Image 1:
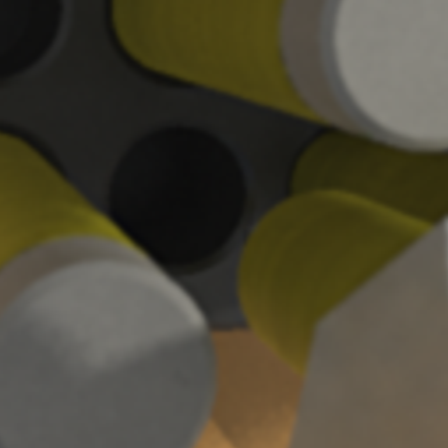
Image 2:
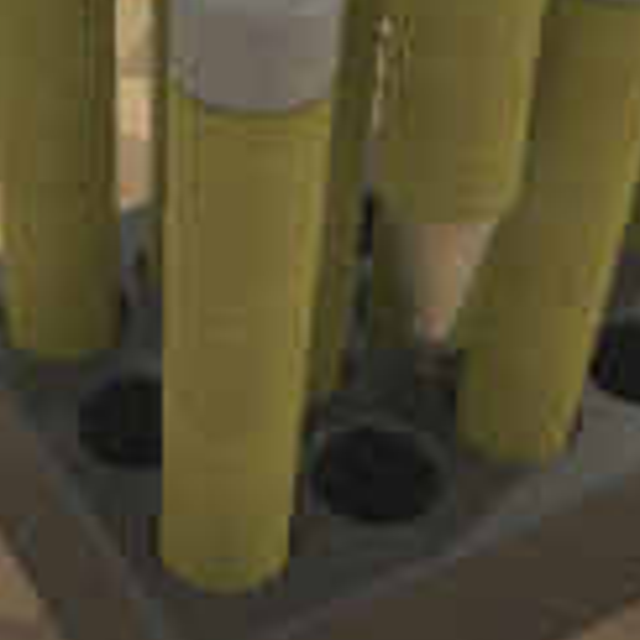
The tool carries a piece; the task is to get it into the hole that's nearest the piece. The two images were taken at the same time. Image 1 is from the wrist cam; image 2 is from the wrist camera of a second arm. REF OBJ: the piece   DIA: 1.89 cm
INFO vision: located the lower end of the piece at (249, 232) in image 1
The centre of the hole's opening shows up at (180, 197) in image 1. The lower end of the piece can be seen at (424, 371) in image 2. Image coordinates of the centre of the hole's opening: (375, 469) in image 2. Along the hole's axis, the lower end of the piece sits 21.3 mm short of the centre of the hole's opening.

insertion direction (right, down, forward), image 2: [-0.01, 0.61, 0.79]
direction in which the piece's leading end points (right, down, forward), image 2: [0.03, 0.62, 0.78]
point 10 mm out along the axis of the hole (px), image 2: (382, 426)
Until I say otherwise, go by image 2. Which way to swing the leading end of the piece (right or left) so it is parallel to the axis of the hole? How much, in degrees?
2 deg left
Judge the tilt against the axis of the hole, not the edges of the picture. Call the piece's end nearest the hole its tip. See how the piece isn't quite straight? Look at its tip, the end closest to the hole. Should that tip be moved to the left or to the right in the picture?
Left
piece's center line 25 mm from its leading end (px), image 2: (439, 243)
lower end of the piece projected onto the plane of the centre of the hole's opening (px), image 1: (212, 208)
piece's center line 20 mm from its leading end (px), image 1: (286, 255)
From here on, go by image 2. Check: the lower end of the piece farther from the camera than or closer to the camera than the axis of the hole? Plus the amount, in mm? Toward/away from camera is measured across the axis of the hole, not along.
1.8 mm farther
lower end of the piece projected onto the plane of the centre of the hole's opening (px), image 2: (406, 466)
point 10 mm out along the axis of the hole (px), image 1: (195, 207)
